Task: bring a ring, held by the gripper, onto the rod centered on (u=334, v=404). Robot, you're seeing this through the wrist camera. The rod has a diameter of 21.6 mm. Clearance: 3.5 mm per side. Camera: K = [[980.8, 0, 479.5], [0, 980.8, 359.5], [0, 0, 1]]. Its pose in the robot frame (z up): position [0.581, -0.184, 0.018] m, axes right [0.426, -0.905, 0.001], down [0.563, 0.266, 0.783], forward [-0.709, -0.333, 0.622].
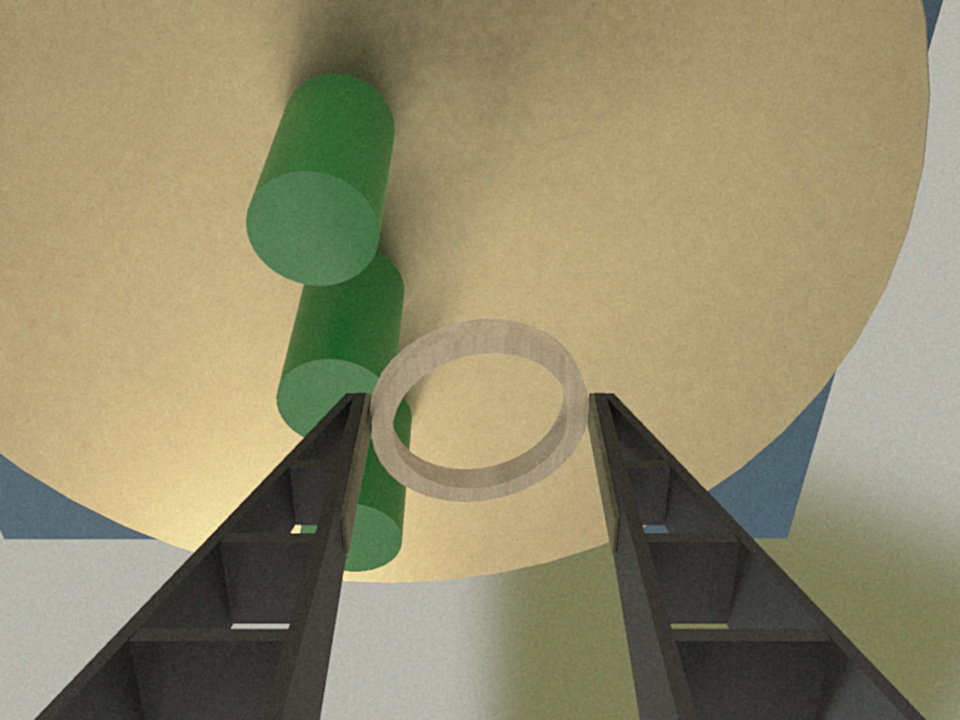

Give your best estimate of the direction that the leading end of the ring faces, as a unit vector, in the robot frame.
[-0.96, -0.28, 0.01]

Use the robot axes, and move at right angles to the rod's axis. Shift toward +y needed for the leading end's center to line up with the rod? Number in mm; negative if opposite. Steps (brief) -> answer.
Move to the right ≈ -24.8 mm, along [0.42, -0.90, 0.12]
Move away from the viewer ≈ 17.8 mm, along [-0.05, 0.11, 0.99]
y: -24.8 × -0.9 + 17.8 × 0.11 = 24.3 mm
So: 24.3

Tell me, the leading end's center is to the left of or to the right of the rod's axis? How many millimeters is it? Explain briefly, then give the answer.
Leading end at (477, 405), rod at (334, 404)
Gap along the axis ≈ 17.2 mm
Pushed straight on, it lands at (477, 341)
Its miss has a component of 136.7 px to the right
Scale that way ≈ 5.52 px/mm
Offset = 136.7 / 5.52 = 24.8 mm
So: 24.8 mm right

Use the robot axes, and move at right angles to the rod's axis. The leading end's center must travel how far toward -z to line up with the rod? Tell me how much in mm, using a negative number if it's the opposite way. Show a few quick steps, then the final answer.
Move to the right ≈ -24.8 mm, along [0.42, -0.90, 0.12]
Move away from the viewer ≈ 17.8 mm, along [-0.05, 0.11, 0.99]
z: -24.8 × 0.12 + 17.8 × 0.99 = 14.6 mm
So: -14.6

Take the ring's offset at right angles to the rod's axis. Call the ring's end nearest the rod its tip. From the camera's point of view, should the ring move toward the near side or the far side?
Toward the far side.

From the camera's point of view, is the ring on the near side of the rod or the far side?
The near side.

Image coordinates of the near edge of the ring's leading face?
(490, 317)

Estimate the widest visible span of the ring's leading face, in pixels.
214

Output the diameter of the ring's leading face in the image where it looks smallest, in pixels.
161

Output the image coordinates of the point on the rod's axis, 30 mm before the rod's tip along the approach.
(312, 525)

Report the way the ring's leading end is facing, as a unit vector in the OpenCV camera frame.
[-0.15, -0.61, 0.78]

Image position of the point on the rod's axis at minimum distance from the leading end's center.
(322, 469)
